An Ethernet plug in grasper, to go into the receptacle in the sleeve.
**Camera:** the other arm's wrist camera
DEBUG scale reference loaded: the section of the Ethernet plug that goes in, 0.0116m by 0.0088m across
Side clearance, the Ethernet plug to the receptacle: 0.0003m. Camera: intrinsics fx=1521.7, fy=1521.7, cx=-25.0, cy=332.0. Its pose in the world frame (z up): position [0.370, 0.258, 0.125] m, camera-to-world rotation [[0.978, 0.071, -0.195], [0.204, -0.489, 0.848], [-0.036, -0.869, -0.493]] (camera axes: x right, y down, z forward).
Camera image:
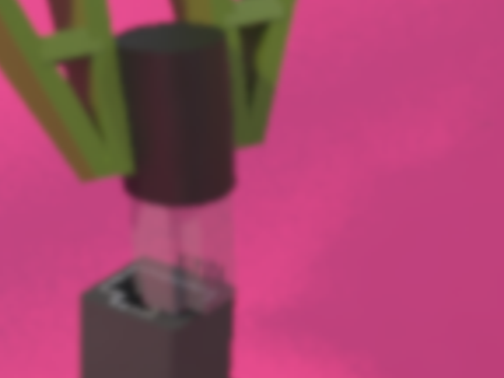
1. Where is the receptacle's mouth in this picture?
(157, 291)
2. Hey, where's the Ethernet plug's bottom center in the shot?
(186, 295)
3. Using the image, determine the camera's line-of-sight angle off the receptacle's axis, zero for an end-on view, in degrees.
62°
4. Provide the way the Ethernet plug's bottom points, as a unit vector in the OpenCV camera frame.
[0.12, 0.89, 0.44]
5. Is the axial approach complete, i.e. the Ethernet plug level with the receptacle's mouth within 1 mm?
yes
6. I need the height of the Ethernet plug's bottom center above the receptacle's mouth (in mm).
0.8 mm
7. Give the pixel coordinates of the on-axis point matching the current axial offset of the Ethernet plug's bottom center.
(158, 286)
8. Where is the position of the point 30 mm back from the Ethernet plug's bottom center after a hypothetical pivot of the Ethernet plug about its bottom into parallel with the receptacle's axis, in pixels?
(194, 77)
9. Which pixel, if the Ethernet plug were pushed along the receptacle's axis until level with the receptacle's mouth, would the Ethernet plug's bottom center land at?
(186, 300)
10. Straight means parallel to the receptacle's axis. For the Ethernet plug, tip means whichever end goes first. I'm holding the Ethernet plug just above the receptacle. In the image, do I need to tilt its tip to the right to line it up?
No
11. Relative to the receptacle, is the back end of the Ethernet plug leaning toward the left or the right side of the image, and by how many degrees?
Toward the left side, 5 degrees
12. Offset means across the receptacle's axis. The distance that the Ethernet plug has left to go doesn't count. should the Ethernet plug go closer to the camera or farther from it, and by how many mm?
farther from the camera, 2.3 mm
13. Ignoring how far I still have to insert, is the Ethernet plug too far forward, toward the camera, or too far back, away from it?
It's too far forward.
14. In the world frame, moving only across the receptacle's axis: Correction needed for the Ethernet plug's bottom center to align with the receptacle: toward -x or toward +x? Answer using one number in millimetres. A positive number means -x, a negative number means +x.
3.9
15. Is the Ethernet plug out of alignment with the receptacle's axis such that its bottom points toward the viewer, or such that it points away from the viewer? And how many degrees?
toward, 2°
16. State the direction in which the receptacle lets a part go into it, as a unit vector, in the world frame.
[0.00, 0.00, -1.00]
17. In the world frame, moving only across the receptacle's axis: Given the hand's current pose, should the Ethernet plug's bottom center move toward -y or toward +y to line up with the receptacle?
+y
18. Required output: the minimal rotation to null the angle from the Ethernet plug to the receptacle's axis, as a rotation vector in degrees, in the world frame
[2, 6, 0]
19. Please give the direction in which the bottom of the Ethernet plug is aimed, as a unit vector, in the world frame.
[0.10, -0.03, -0.99]
